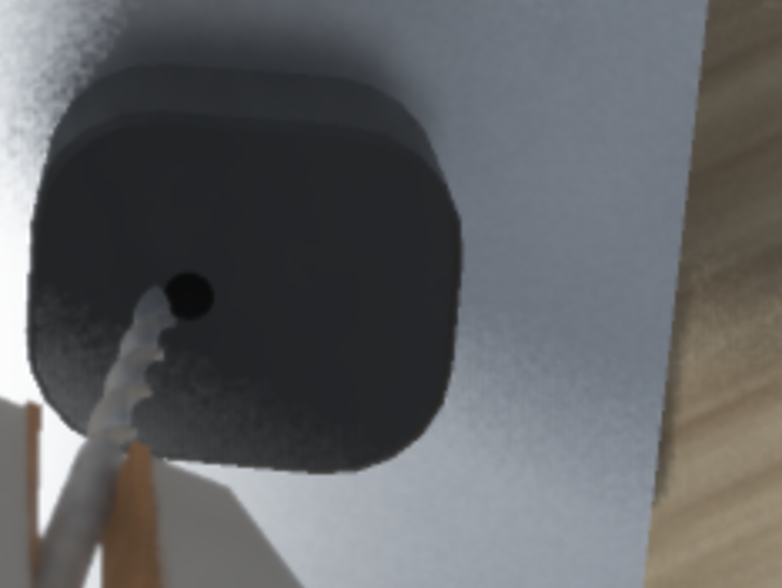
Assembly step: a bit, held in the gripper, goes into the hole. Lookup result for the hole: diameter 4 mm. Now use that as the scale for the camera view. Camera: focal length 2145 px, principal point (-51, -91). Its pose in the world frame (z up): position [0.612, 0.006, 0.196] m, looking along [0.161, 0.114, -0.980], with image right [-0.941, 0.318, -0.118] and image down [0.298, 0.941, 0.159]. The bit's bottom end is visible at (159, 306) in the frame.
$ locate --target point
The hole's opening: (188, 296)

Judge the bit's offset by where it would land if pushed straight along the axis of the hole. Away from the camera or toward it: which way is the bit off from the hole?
away
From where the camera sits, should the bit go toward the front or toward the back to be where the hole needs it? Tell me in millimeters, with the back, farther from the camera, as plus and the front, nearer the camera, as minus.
-1 mm
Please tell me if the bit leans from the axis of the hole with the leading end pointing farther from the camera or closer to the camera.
Farther
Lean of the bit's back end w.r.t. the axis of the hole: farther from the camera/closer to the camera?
Closer
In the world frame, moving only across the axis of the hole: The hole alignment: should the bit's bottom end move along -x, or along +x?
-x
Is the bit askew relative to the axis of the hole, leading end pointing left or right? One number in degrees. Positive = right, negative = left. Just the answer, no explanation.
+5
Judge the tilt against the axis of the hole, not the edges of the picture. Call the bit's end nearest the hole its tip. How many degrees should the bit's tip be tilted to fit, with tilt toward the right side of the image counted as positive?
-5°
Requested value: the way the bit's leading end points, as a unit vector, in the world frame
[-0.07, 0.07, -1.00]
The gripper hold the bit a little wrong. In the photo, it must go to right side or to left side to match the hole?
Right side
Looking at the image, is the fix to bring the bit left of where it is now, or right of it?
The fix is to bring it right.
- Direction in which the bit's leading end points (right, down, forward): [0.21, -0.11, 0.97]
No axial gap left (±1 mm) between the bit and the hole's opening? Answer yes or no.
Yes
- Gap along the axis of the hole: 0 mm
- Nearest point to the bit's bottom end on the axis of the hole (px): (188, 297)
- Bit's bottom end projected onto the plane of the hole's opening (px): (159, 304)
